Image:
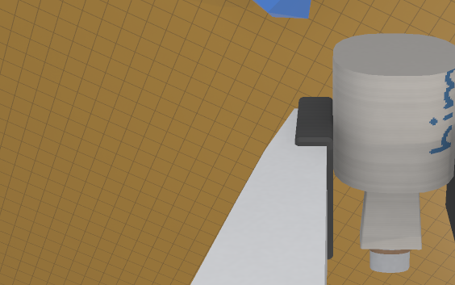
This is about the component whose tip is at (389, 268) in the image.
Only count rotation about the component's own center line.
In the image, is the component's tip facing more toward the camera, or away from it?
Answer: away
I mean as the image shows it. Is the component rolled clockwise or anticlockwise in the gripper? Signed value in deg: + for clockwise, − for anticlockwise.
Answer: +1
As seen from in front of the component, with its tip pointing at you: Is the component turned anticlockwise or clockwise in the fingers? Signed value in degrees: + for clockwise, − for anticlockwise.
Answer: -1
